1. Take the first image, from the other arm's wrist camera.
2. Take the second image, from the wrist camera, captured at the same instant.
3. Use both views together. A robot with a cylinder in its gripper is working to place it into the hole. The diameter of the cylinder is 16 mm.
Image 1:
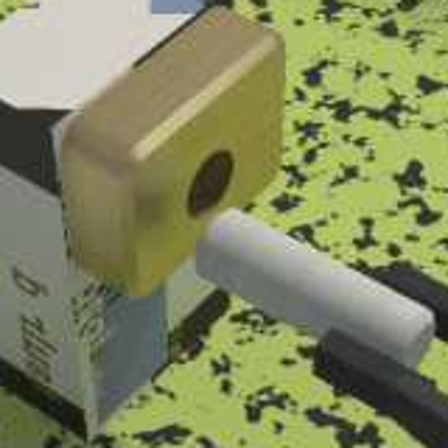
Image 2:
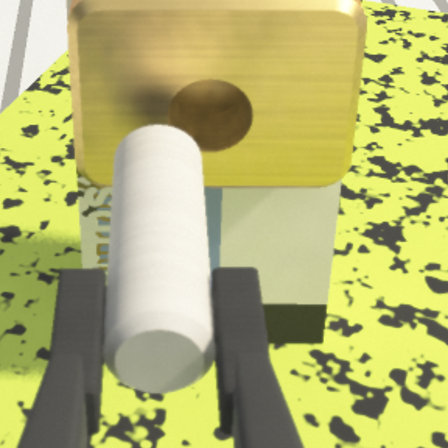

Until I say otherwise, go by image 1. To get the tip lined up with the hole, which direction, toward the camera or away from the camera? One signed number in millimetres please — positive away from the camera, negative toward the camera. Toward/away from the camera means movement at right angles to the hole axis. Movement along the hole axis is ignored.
3.5

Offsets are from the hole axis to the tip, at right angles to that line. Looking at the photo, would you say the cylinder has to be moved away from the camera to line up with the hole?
Yes

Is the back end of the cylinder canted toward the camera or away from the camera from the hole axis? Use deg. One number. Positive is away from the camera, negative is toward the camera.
1
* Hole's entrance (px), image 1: (210,184)
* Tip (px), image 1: (212,239)
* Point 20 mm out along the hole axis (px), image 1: (286,225)
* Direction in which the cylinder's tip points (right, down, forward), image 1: [-0.79, -0.49, 0.37]
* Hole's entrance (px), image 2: (210,116)
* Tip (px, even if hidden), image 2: (157,156)
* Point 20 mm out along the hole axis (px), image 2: (213,178)
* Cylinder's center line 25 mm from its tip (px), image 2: (158,243)
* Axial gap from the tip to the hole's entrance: 8.3 mm
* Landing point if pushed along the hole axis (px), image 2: (158,132)
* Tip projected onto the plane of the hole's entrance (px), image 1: (181,222)

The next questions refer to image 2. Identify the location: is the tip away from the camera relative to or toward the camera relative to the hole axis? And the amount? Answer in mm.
3.4 mm away

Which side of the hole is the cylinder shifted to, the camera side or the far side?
The far side, 3.4 mm.
